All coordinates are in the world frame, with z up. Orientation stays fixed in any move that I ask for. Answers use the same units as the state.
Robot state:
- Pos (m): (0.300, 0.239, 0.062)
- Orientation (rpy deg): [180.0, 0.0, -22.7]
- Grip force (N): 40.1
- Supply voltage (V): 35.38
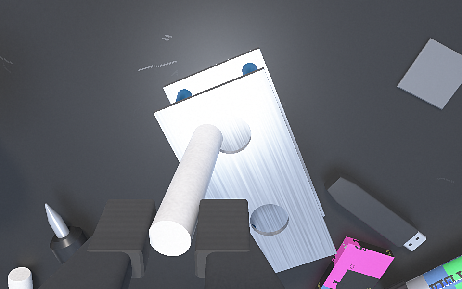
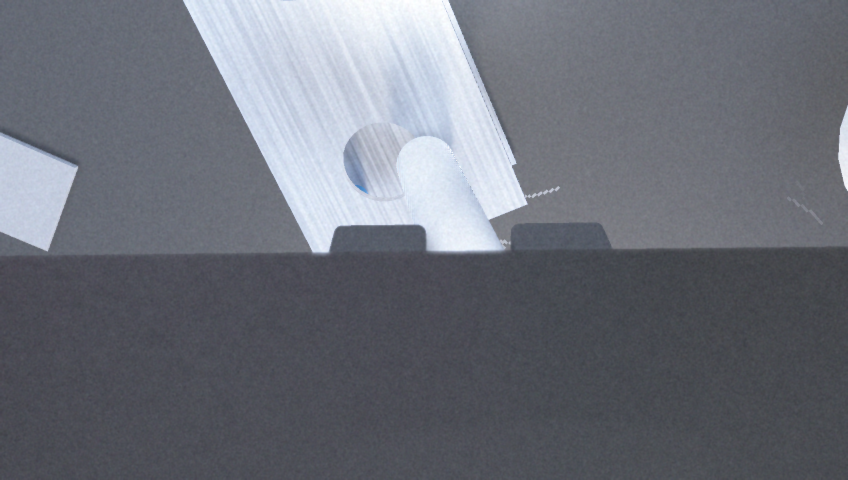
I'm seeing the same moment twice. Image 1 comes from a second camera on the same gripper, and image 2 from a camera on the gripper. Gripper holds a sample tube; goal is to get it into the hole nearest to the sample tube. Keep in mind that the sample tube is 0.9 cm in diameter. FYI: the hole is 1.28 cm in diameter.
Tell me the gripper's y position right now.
0.239

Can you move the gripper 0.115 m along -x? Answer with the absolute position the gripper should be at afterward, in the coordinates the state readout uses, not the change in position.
(0.185, 0.239, 0.062)
